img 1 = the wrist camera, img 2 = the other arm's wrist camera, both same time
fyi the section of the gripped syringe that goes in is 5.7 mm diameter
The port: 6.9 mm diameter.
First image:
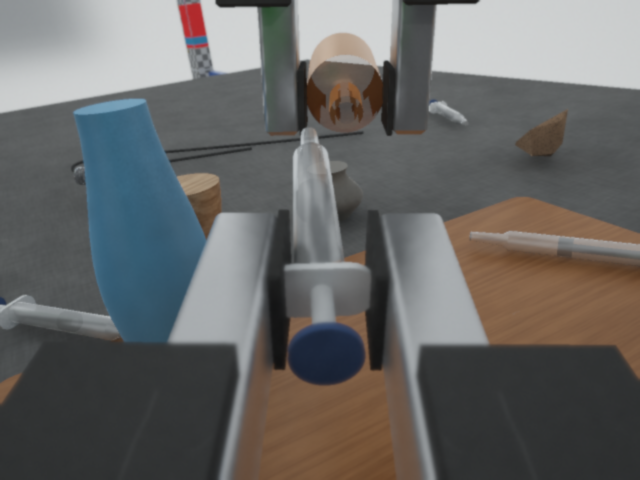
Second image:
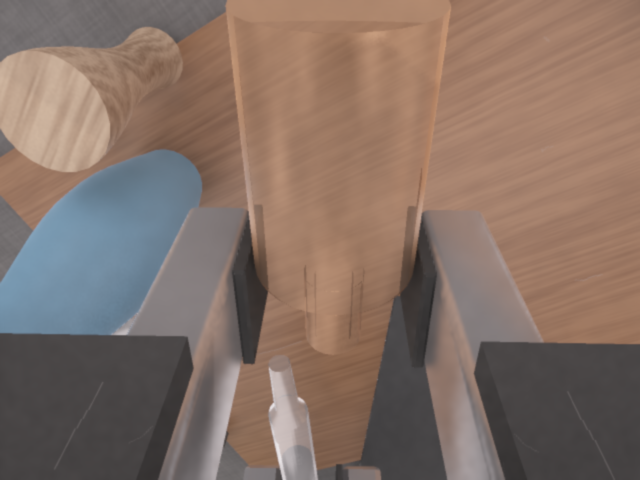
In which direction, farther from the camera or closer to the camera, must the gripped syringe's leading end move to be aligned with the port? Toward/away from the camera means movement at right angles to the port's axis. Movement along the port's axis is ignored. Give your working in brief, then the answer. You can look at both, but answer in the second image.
The second image: tip at (279, 363), port at (333, 333)
The first image: tip at (308, 134), port at (346, 112)
Let g be the gap along the axis, d the offset away from the second image's camera, and s the offset to the right in the second image
s ≈ -11.2 mm
In the second image it looks 6.5 mm out along the axis: 0.66 g - 0.75 d - 0.06 s = 6.5
In the first image it looks 5.1 mm out along the axis: 0.31 g + 0.93 d + 0.17 s = 5.1
Solving: g = 12.6 mm, d = 3.3 mm
Answer: Closer
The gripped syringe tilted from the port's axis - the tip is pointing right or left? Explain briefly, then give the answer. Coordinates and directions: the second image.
Tip at (279, 363)
30 mm back along its center line: (293, 440)
If it were straight, that would be at (285, 440)
The difference has a component of 7.5 px right
At about 4.02 px/mm, that's 7.5 / 4.02 = 1.9 mm
Its back end leans asin(1.9 / 30) = 4° that way, so its tip points left
Answer: Left
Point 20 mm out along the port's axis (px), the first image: (348, 135)
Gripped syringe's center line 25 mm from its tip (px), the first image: (311, 169)
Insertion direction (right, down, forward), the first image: [0.01, -0.53, 0.85]
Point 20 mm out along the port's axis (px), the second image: (332, 395)
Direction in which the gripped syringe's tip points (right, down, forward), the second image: [-0.07, -0.79, -0.61]
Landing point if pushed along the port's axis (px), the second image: (275, 322)
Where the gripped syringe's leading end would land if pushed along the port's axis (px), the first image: (310, 120)
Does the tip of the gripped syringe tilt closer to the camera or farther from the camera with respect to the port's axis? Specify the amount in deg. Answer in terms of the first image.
0°
